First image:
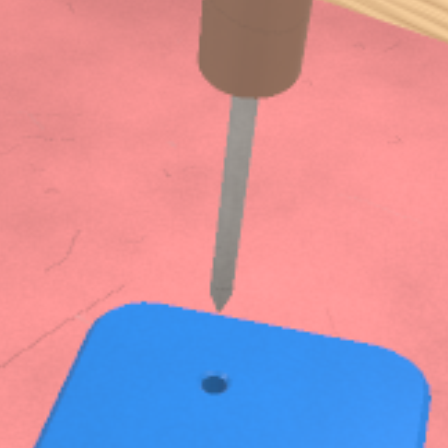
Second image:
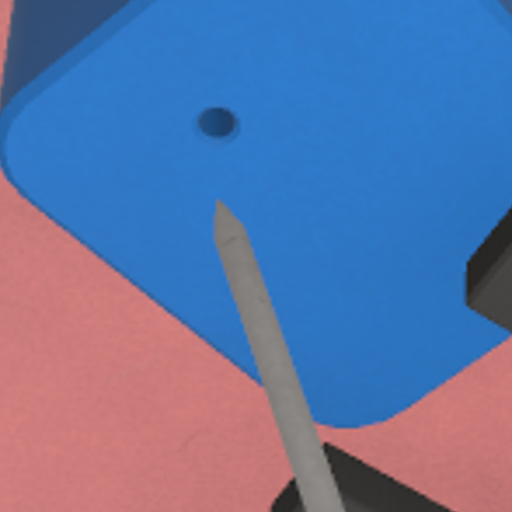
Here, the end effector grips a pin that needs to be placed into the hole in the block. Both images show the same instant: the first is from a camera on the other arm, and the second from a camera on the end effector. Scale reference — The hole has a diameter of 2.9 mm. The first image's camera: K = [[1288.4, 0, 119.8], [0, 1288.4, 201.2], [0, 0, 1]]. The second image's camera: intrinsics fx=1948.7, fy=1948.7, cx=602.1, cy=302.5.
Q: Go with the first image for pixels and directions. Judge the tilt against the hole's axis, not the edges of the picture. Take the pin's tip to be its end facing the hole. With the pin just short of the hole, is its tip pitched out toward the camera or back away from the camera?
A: Back away from the camera
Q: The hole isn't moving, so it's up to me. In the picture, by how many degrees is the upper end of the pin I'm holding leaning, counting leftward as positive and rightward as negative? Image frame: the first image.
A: -2°
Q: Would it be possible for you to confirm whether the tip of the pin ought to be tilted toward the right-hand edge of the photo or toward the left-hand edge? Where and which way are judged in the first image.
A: It ought to be tilted toward the right-hand edge.
